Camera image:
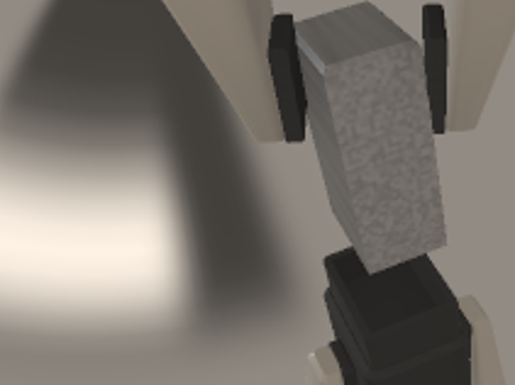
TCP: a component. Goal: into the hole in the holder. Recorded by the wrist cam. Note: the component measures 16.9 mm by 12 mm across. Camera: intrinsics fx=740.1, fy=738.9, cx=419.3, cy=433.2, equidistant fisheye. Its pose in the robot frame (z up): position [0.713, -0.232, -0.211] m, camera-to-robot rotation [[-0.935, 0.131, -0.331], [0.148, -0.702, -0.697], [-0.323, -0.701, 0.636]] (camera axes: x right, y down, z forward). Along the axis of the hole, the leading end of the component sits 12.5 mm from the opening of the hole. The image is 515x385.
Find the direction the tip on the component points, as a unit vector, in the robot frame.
[-0.31, -0.95, 0.10]

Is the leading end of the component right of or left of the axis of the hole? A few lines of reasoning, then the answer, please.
Tip at [387, 230], hole at [387, 279]
Gap along the axis ≈ 12.5 mm
Pushed straight in, it lands at [396, 286]
Its miss has a component of 7.6 px right
Scale that way ≈ 6.14 px/mm
Offset = 7.6 / 6.14 = 1.2 mm
So: right

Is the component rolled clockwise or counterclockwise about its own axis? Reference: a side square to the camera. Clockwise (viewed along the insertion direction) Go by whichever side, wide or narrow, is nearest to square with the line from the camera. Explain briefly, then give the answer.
Across its tip, its midline runs from [355, 242] to [420, 218]
Square to the camera, that would run from [353, 237] to [422, 223]
So it's rolled about 14° counterclockwise
So: counterclockwise

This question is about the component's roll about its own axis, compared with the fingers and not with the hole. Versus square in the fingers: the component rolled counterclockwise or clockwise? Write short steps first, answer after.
Across its tip, its midline runs from [355, 242] to [420, 218]
Square in the fingers, that would run from [353, 234] to [422, 226]
So it's rolled about 21° counterclockwise
So: counterclockwise

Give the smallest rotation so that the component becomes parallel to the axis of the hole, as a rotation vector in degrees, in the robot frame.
[-3, 1, 1]

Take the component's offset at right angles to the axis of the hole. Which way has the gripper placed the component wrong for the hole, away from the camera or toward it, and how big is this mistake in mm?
Toward the camera, 1.7 mm.

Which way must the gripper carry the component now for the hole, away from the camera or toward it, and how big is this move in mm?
Away from the camera, 1.7 mm.

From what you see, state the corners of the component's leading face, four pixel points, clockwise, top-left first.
[338, 215], [400, 192], [441, 247], [373, 273]

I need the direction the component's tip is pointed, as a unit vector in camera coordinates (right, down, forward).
[0.12, 0.55, 0.82]

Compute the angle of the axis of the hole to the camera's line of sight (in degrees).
44

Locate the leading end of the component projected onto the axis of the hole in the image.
[378, 224]

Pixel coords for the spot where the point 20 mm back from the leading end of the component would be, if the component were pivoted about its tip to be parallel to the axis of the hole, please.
[370, 122]
